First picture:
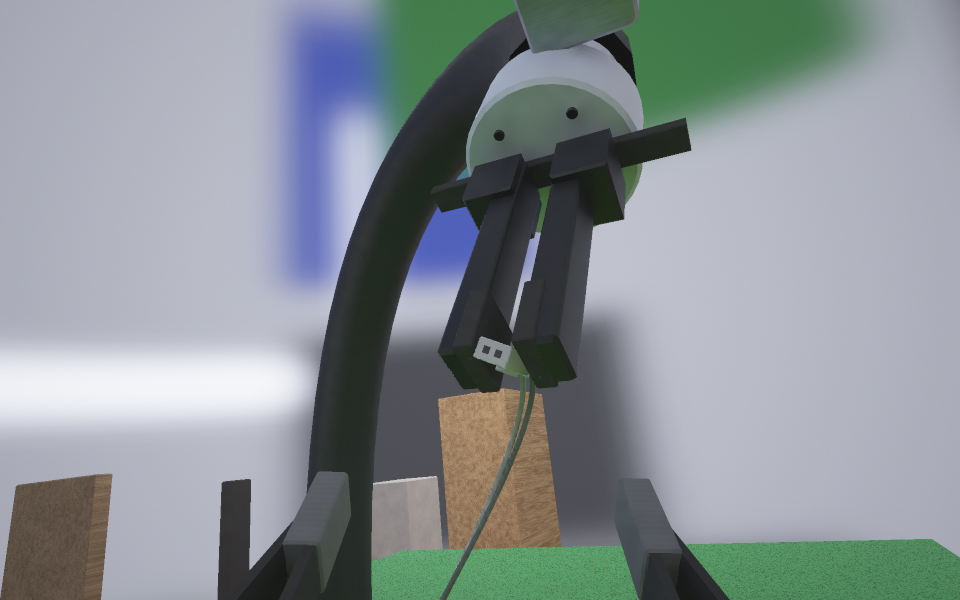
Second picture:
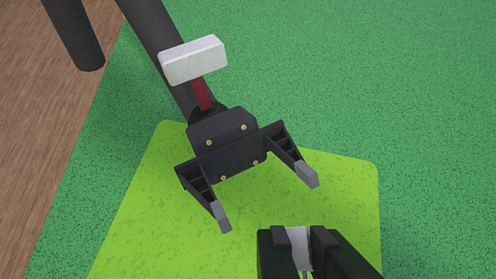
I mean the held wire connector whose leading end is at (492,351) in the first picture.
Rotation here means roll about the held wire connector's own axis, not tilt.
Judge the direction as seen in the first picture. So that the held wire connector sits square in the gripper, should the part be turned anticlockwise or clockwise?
Anticlockwise
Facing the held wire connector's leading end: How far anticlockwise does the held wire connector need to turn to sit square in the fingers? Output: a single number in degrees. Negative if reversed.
24
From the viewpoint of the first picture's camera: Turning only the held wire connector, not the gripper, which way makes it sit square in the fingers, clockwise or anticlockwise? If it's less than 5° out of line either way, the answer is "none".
Anticlockwise
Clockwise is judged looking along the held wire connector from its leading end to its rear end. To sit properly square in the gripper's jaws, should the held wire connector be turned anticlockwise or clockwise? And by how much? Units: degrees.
Anticlockwise, 24°
